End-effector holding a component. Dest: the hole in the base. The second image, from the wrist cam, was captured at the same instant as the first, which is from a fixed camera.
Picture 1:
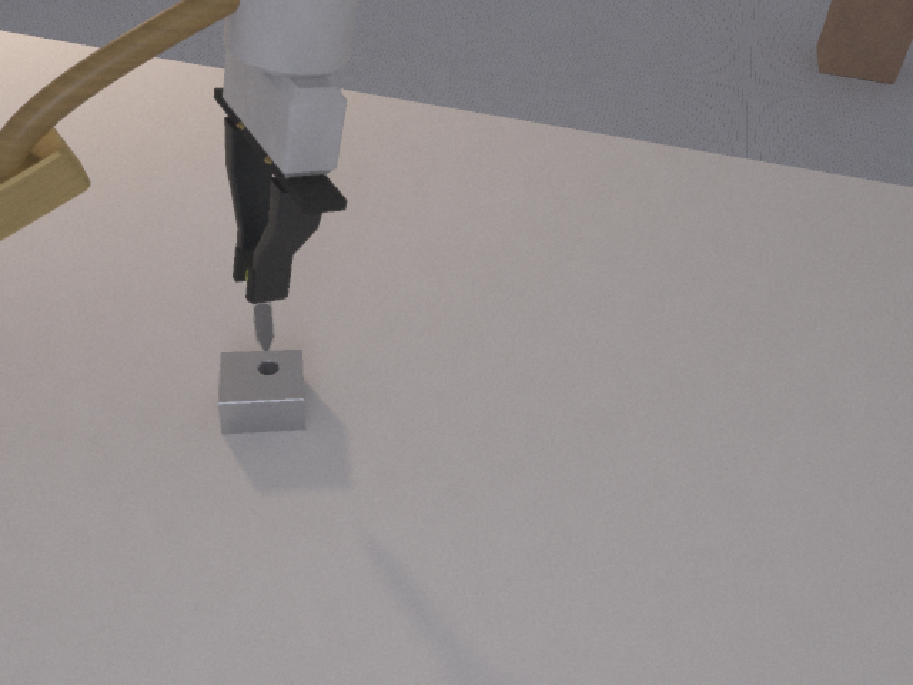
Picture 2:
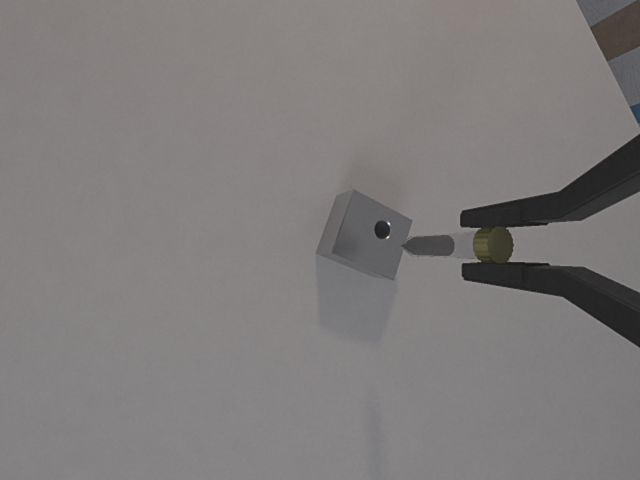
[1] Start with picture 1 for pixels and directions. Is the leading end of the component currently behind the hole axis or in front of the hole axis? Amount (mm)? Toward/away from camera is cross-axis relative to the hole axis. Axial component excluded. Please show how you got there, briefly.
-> Picture 1: tip at (266, 350), hole at (268, 367)
Picture 2: tip at (402, 246), hole at (383, 229)
Let g be the gap along the axis, d the offset away from picture 1's camera, and s the offset to the right in picture 1
s ≈ -0.4 mm
In picture 1 it looks 9.4 mm out along the axis: 0.73 g + 0.69 d = 9.4
In picture 2 it looks 9.9 mm across the axis (down is positive): -0.91 d + 0.42 s = 9.9
Solving: g = 23.3 mm, d = -11.1 mm
=> In front, 11.1 mm
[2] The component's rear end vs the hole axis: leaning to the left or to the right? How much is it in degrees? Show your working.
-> Tip at (266, 350)
30 mm back along its center line: (262, 309)
If it were straight, that would be at (263, 309)
The difference has a component of 0.8 px to the left
At about 1.9 px/mm, that's 0.8 / 1.9 = 0.4 mm
Its rear end leans asin(0.4 / 30) = 1° that way, so its tip points to the right
=> Left, 1°
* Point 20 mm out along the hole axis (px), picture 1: (266, 342)
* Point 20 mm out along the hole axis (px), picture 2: (403, 227)
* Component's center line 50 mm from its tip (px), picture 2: (487, 244)
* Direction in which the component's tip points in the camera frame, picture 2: [-0.36, 0.03, 0.93]
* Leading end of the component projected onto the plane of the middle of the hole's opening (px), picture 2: (377, 246)
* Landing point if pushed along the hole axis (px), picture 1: (268, 381)
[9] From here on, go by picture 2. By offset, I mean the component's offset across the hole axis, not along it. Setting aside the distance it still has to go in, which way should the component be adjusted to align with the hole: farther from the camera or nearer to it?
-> Farther
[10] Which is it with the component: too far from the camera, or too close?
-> Too close to the camera, 4.5 mm.
